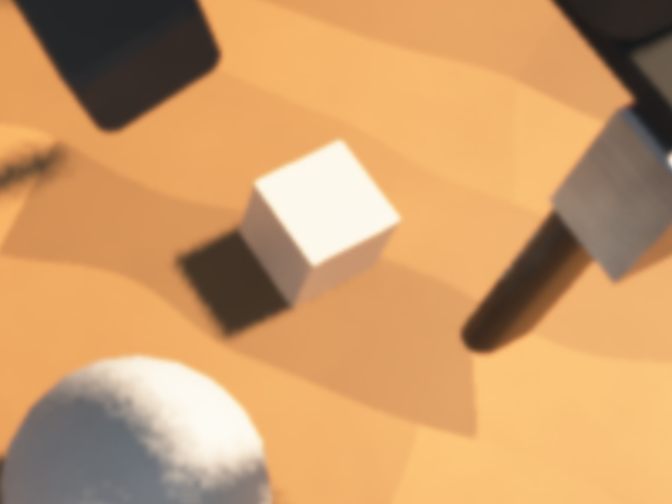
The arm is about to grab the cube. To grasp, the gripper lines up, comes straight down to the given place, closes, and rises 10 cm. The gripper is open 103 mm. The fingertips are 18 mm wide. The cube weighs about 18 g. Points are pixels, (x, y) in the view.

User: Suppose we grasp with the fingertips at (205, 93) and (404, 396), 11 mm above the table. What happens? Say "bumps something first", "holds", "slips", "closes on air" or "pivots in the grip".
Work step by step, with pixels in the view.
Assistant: Way in: clear.
The fingers overlap it by 16 mm from their tips.
Width at the pads: 27 mm
Once gripped, the pads press on it head-on.
Weight: about 18 g
Center of mass: (316, 225), 6 mm horizontally from the middle of where it's gripped
The pads can hold that.
Answer: holds
